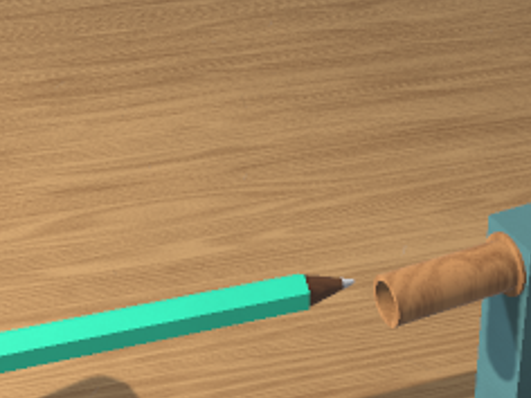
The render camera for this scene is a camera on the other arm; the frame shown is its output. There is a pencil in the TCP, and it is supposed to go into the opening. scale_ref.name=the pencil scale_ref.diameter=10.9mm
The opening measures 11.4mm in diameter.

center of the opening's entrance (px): (385, 301)
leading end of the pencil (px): (353, 281)
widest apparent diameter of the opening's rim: 43 px
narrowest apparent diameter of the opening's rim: 16 px
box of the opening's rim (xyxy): [375, 280, 396, 321]
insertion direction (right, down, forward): [0.91, -0.22, 0.36]
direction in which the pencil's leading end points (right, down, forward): [0.95, -0.16, 0.27]
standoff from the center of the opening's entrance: 0.29 cm
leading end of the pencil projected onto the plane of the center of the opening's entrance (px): (363, 278)
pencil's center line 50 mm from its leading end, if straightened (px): (181, 332)
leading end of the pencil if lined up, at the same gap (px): (376, 304)
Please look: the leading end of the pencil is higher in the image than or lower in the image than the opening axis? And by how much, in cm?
higher, 0.76 cm
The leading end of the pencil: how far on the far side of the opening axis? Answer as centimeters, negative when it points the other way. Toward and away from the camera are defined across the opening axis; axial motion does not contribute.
1.06
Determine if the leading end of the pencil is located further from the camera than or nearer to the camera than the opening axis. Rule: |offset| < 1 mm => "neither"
further
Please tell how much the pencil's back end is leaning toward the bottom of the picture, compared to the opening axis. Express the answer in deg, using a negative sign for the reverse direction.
-5.0
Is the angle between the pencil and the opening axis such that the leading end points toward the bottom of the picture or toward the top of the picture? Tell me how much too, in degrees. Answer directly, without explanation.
down, 5.0 degrees
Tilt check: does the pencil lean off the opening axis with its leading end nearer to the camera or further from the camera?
nearer
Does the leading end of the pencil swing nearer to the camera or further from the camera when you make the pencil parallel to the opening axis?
further
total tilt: 6.8 degrees
